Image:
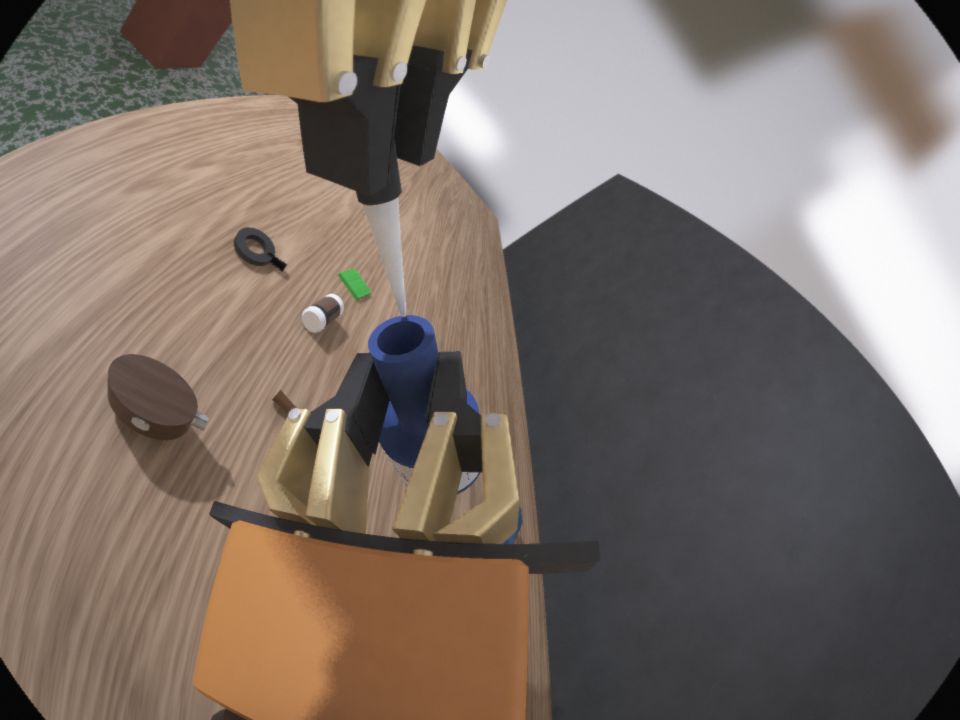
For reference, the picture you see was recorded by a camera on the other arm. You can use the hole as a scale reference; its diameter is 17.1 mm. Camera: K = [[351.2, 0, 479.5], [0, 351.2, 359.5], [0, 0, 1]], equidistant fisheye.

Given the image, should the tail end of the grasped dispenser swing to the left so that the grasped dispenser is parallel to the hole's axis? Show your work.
Tip at (403, 315)
30 mm back along its center line: (388, 241)
If it were straight, that would be at (385, 243)
The difference has a component of 3.2 px to the right
At about 3.15 px/mm, that's 3.2 / 3.15 = 1.0 mm
Its tail end leans asin(1.0 / 30) = 2° that way, so its tip points to the left
Answer: yes
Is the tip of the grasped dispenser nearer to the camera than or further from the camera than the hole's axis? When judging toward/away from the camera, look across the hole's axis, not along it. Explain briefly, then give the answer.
Tip at (403, 315), hole at (400, 337)
Gap along the axis ≈ 1.0 mm
Pushed straight in, it lands at (404, 317)
Its miss has a component of 18.2 px further from the camera
Scale that way ≈ 1.78 px/mm
Offset = 18.2 / 1.78 = 10.2 mm
Answer: further
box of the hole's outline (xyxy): [376, 320, 424, 355]
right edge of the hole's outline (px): (423, 330)
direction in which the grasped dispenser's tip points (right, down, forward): [0.04, 0.70, 0.71]
